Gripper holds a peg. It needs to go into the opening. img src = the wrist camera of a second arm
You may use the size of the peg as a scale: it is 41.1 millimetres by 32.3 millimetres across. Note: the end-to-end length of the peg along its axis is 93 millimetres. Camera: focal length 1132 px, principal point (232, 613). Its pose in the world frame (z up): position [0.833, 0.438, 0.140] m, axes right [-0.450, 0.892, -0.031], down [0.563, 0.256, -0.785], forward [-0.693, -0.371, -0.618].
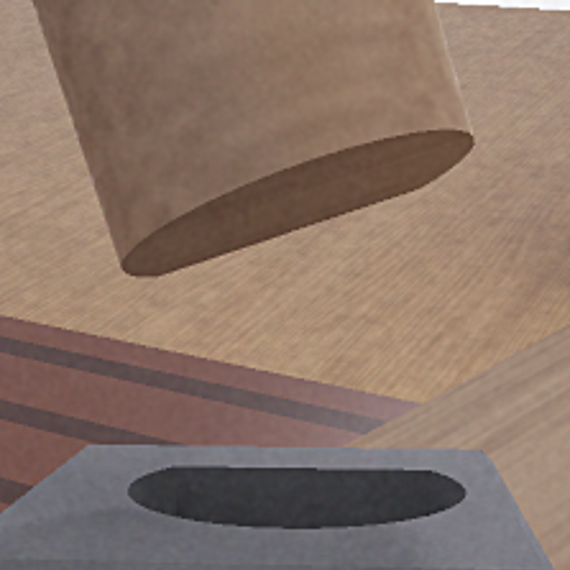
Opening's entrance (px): (295, 487)
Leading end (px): (295, 210)
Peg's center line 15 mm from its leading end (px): (253, 77)
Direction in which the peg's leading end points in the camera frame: [0.31, 0.94, 0.12]
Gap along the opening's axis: 32.1 mm
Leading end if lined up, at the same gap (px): (298, 211)
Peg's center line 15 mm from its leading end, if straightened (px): (296, 63)
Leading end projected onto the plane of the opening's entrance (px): (292, 491)
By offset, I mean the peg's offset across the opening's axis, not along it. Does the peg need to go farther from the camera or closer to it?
Farther from the camera, by 2.6 mm.
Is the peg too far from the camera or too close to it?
Too close to the camera, by 2.6 mm.
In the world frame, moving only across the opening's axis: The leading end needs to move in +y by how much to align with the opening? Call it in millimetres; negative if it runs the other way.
-0.7
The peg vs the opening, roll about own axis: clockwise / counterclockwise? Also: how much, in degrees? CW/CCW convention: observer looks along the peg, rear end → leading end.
9.8° counterclockwise
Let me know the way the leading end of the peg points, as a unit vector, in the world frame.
[0.31, 0.48, -0.82]
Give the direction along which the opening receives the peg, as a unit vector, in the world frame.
[0.31, 0.13, -0.94]
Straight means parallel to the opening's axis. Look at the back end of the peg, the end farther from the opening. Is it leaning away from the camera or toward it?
Away
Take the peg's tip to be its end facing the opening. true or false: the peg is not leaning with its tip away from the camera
true
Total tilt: 21.1°
